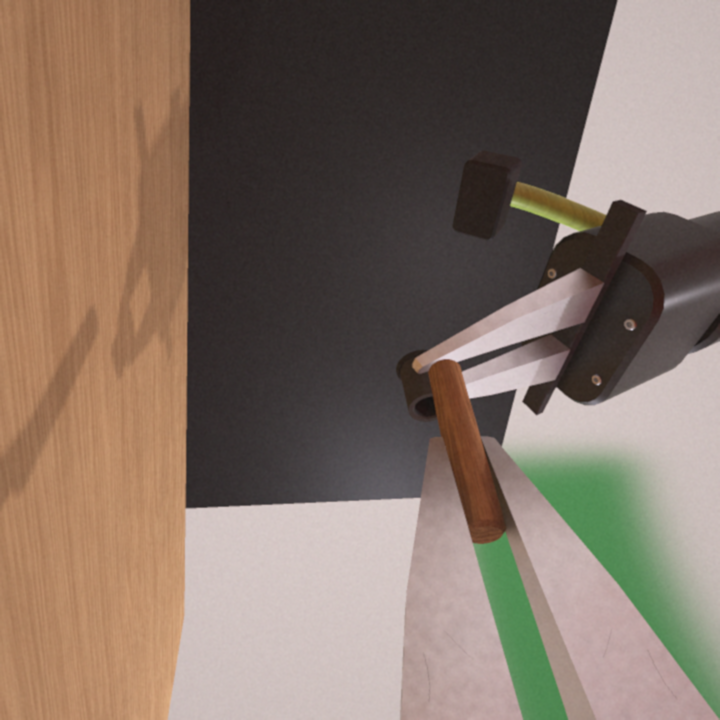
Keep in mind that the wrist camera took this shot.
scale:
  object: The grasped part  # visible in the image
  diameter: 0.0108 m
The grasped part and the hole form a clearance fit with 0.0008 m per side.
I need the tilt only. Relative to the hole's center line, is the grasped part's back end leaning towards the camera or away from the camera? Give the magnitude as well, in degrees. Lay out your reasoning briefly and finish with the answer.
If it were straight, the grasped part would be seen about 47° from end-on
It's seen about 43° from end-on
Its back end leans 47 - 43 = 4° towards the camera, so its tip points away from the camera
Answer: towards, 4°
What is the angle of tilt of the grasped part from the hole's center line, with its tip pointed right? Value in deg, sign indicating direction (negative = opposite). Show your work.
Tip at (443, 368)
50 mm back along its center line: (476, 503)
If it were straight, that would be at (489, 507)
The difference has a component of 11.6 px left
At about 4.07 px/mm, that's 11.6 / 4.07 = 2.9 mm
Its back end leans asin(2.9 / 50) = 3° that way, so its tip points right
Answer: 3
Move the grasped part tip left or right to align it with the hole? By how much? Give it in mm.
left, 8.8 mm
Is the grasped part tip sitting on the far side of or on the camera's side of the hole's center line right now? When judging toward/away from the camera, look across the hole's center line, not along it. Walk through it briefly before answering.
Tip at (443, 368), hole at (430, 408)
Gap along the axis ≈ 4.9 mm
Pushed straight in, it lands at (440, 358)
Its miss has a component of 44.3 px towards the camera
Scale that way ≈ 1.79 px/mm
Offset = 44.3 / 1.79 = 24.7 mm
Answer: camera's side
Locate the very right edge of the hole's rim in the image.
(445, 403)
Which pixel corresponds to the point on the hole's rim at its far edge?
(433, 417)
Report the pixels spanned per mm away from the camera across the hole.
1.6
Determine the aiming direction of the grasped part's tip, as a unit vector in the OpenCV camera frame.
[-0.01, -0.65, 0.76]
